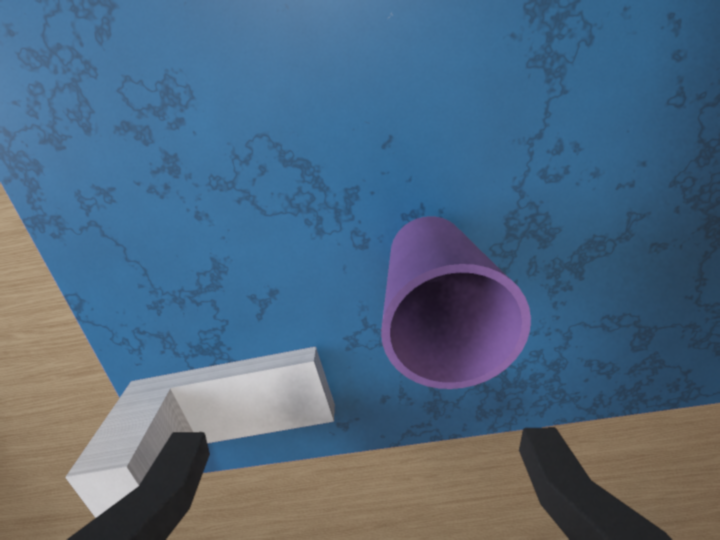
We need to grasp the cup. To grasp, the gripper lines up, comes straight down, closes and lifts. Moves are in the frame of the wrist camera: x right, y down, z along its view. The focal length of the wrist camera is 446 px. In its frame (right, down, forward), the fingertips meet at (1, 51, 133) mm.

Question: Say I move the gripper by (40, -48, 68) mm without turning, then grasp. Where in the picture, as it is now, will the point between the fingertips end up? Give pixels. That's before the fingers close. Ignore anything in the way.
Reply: (450, 276)

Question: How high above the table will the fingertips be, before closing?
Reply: 54 mm

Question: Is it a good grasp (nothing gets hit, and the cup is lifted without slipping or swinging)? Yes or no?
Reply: Yes

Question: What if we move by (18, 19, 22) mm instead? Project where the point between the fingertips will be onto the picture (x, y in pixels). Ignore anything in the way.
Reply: (416, 471)

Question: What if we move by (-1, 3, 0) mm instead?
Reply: (361, 453)
